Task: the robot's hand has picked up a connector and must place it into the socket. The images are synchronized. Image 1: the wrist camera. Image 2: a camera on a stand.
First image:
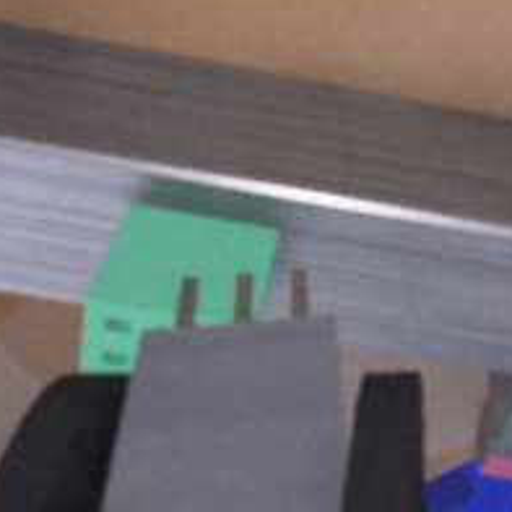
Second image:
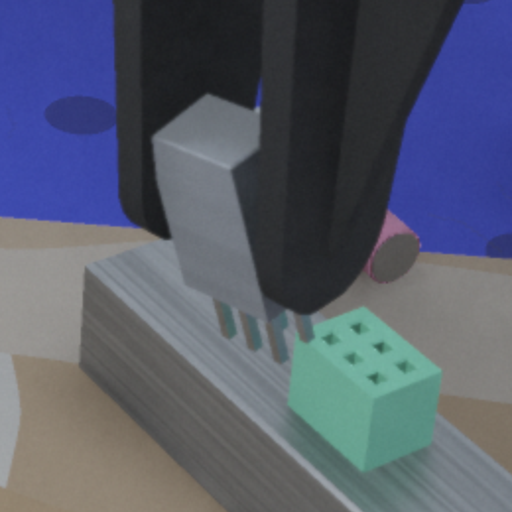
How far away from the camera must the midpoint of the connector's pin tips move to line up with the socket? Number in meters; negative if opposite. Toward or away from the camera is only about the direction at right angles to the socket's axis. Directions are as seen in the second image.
0.002
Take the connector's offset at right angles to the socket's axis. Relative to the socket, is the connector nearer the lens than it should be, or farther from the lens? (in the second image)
Nearer
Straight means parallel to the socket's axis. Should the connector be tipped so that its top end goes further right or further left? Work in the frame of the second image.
right
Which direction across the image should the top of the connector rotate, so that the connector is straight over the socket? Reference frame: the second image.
Right
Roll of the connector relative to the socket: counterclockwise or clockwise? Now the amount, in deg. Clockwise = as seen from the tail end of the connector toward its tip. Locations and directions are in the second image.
Counterclockwise, 8°
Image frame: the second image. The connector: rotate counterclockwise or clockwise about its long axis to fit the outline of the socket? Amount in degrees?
Clockwise, 8°
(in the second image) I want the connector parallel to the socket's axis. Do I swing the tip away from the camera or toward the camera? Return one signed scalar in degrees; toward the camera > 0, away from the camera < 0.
3
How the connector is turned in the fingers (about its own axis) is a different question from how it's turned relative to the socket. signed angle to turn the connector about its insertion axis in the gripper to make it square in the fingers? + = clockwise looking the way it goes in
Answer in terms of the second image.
-4°
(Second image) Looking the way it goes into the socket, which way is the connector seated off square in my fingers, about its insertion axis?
Clockwise
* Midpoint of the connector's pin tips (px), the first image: (245, 302)
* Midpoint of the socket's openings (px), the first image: (165, 353)
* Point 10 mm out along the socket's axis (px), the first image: (132, 448)
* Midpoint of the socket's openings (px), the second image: (368, 351)
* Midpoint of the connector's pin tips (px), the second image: (268, 337)
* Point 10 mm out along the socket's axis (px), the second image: (376, 292)
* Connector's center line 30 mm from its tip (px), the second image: (224, 157)
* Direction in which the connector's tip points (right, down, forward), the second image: [0.21, 0.82, 0.54]
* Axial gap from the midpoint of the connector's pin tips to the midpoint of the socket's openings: 0.002 m
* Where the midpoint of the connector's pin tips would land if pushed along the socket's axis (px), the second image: (267, 349)
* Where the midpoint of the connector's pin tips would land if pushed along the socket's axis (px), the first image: (249, 284)
